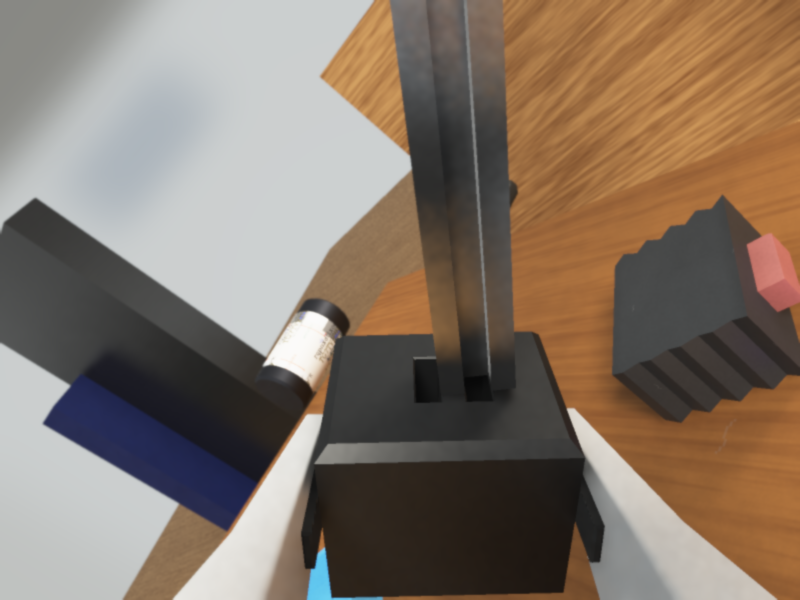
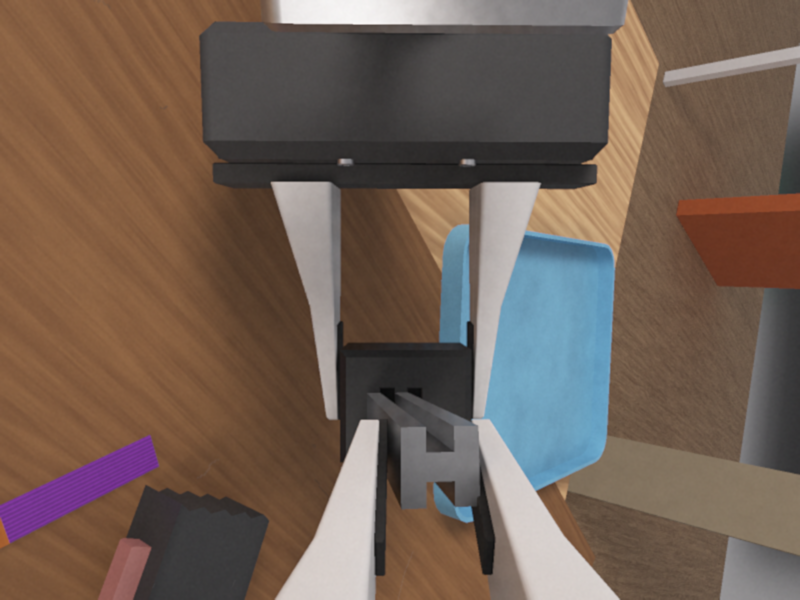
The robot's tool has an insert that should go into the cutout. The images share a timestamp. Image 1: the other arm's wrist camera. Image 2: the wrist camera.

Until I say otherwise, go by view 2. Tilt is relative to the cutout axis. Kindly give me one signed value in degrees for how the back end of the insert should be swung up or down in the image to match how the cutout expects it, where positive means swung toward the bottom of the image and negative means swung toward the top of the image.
+5°
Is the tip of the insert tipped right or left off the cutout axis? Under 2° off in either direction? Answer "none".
Left
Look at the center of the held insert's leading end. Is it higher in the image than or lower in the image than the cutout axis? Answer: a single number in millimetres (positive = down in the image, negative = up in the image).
+1.0
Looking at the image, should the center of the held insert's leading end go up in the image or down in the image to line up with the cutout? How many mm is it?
Up, 1.0 mm
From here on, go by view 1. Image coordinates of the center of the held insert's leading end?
(474, 367)
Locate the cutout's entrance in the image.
(451, 377)
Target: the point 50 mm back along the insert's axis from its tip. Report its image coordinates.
(448, 62)
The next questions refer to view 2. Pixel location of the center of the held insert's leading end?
(387, 413)
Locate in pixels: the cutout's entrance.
(400, 409)
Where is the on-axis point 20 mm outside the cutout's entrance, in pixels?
(401, 423)
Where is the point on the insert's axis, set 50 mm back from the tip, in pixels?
(409, 435)
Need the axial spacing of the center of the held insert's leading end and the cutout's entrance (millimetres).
1.4 mm
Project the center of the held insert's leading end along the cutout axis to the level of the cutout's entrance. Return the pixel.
(387, 412)
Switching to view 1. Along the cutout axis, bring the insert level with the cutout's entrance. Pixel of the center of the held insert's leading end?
(474, 374)
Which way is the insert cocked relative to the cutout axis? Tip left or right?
Right
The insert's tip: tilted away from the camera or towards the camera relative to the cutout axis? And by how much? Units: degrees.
Away, 6°
